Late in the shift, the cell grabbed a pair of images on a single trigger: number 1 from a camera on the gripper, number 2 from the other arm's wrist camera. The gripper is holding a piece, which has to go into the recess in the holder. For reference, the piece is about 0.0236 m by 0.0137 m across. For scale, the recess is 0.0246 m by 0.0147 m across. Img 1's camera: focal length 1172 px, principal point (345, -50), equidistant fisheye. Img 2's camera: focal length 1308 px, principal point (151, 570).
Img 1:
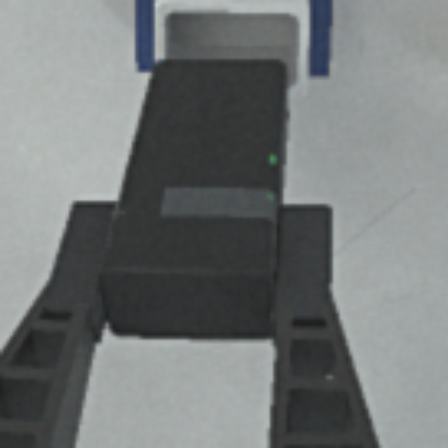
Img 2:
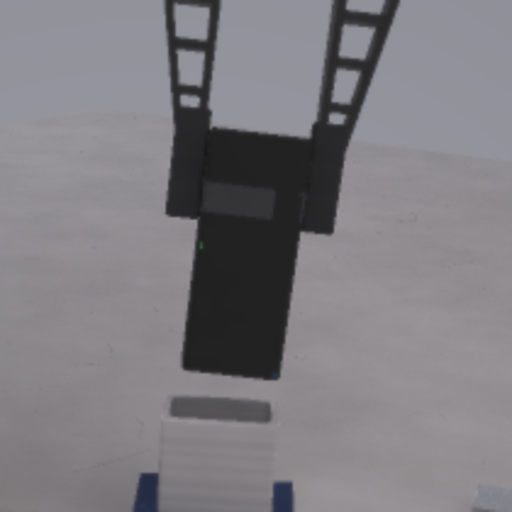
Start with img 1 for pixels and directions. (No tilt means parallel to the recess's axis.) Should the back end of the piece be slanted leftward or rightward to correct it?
It should be slanted rightward.
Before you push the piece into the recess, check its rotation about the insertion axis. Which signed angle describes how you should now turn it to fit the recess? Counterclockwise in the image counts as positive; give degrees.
-3.1°
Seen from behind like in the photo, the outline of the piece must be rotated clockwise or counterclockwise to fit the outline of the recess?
clockwise
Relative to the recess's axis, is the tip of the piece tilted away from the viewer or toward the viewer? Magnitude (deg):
9.9° toward
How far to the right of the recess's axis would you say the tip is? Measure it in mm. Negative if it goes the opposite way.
-1.3
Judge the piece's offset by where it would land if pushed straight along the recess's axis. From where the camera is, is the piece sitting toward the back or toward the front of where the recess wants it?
back
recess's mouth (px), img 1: (231, 50)
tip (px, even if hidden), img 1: (221, 91)
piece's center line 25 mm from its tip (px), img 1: (207, 176)
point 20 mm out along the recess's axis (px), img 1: (229, 94)
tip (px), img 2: (229, 371)
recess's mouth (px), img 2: (220, 409)
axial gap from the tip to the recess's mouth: 8.2 mm
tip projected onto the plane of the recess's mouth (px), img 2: (227, 403)
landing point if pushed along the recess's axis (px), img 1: (222, 73)
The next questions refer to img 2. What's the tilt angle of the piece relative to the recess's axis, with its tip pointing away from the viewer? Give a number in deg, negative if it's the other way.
-9.8
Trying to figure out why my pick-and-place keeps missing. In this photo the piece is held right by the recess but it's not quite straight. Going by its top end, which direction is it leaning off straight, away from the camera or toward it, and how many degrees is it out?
Away from the camera, 9.8°
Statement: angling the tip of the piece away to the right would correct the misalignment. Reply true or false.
true
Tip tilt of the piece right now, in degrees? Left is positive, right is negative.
+3.6°
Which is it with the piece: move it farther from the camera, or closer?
Move it closer to the camera, 4.5 mm.
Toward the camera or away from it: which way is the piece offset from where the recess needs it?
Away
